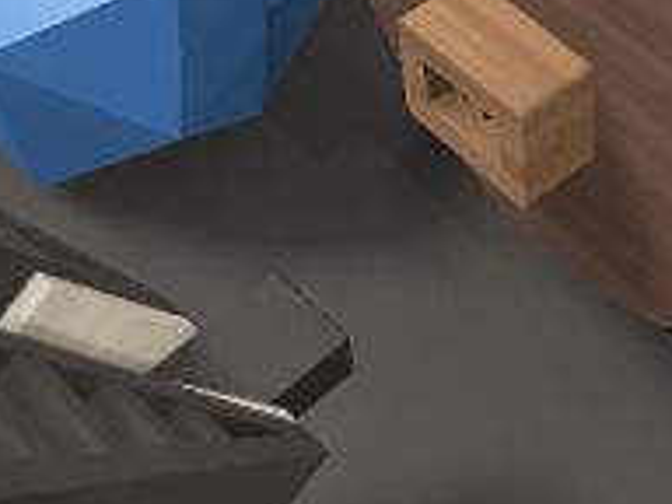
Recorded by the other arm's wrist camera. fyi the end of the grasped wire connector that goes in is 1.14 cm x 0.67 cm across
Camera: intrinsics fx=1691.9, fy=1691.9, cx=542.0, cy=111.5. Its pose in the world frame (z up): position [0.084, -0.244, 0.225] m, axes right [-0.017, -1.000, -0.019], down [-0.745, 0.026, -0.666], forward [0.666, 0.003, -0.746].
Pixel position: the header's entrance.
(461, 113)
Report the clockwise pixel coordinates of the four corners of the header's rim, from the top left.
(422, 59), (497, 121), (500, 167), (427, 106)
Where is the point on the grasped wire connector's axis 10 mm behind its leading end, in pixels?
(242, 380)
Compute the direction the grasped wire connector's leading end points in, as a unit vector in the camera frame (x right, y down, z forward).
[0.69, -0.55, 0.46]
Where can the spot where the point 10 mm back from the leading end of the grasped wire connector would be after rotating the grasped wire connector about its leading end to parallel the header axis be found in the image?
(238, 376)
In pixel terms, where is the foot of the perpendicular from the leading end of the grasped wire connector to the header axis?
(282, 234)
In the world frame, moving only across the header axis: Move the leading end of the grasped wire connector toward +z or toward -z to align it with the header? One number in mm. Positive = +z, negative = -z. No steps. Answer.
11.5
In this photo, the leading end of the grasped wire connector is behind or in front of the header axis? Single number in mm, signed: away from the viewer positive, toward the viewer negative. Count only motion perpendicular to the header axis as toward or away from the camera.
7.7
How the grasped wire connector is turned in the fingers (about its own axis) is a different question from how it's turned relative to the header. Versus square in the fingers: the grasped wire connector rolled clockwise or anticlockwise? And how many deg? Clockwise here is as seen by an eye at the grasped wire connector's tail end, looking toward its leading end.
0.0 degrees
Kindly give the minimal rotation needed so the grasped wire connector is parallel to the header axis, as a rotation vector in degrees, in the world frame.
[0, 0, -4]
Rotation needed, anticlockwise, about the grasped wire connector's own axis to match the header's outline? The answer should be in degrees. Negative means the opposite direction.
2.5
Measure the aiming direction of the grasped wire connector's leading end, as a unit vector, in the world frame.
[0.71, -0.70, 0.01]
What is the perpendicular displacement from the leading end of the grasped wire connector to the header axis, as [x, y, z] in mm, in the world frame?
[2.5, 2.2, 11.5]
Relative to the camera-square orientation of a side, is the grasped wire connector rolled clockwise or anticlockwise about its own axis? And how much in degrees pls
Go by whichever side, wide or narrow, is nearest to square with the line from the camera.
Anticlockwise, 28.9 degrees
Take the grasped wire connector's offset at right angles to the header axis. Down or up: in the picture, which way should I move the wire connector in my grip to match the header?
up
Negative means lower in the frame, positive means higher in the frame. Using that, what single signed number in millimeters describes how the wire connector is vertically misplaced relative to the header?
-9.2 mm
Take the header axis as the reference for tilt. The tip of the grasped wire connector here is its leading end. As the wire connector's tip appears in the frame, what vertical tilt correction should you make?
Tip tilted down
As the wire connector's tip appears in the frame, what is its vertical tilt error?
Tip tilted up
